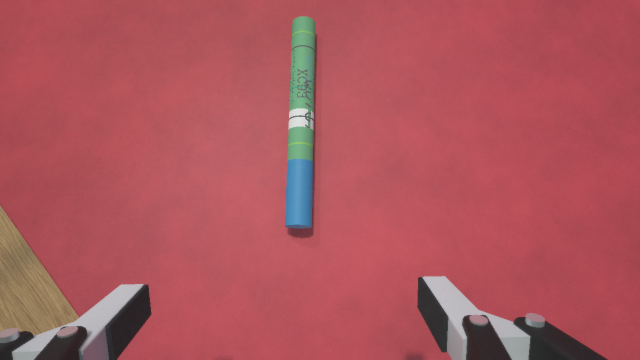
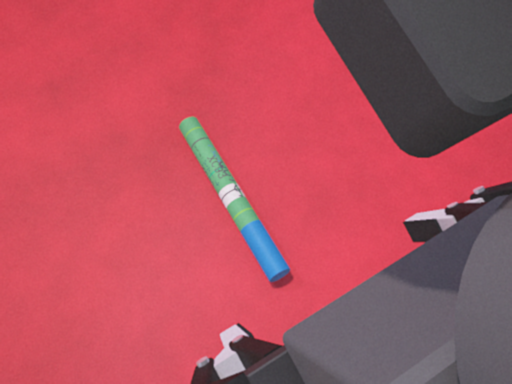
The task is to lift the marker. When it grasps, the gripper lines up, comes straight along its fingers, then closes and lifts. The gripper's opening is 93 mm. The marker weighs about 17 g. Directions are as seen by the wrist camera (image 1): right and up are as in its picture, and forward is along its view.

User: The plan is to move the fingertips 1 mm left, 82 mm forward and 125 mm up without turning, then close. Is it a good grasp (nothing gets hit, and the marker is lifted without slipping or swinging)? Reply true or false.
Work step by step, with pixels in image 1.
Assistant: Open fingertips: (213, 29) and (380, 27)
Their height above the table: 52 mm
Way in: clear.
Between the pads: nothing. They close 37 mm short of it.
Answer: false
